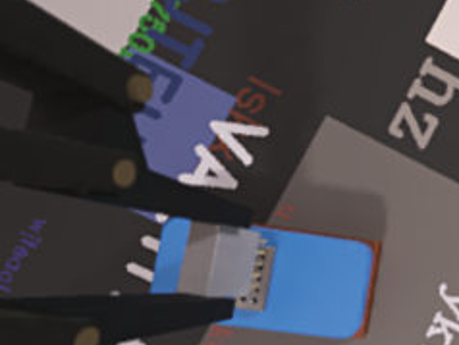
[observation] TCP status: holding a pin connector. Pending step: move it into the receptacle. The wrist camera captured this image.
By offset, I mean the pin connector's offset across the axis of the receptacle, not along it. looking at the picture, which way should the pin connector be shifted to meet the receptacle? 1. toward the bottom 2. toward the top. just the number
1
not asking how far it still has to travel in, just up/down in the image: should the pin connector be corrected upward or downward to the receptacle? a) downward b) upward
a
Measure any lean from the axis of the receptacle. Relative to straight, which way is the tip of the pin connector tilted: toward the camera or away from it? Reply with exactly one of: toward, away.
toward
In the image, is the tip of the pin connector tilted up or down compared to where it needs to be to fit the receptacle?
down
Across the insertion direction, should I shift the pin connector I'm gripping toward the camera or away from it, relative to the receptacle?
I should shift it away from the camera.
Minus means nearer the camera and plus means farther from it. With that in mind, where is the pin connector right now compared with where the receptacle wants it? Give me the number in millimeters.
-1.7 mm
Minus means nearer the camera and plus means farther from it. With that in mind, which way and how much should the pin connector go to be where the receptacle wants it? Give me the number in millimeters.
+1.7 mm
